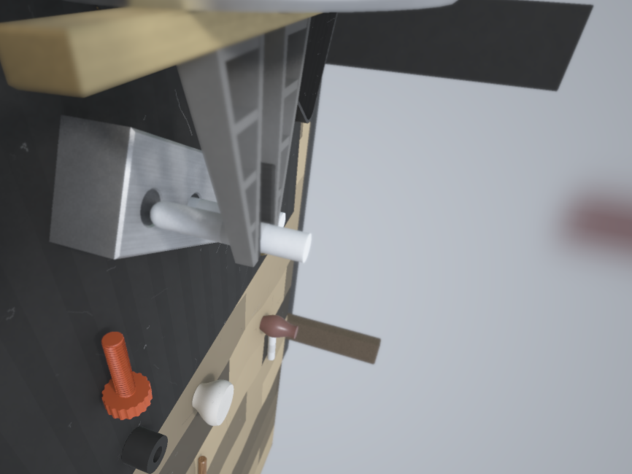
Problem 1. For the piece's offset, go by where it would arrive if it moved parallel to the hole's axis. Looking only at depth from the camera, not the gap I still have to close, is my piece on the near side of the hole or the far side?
It's on the near side.
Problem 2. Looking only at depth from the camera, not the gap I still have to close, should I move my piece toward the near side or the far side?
Toward the far side.
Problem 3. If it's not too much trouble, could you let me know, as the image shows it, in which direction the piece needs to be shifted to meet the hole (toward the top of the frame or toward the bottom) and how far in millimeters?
Toward the top of the frame, 1.2 mm
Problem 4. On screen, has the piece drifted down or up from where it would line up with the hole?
Down
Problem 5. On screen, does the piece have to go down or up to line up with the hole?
Up
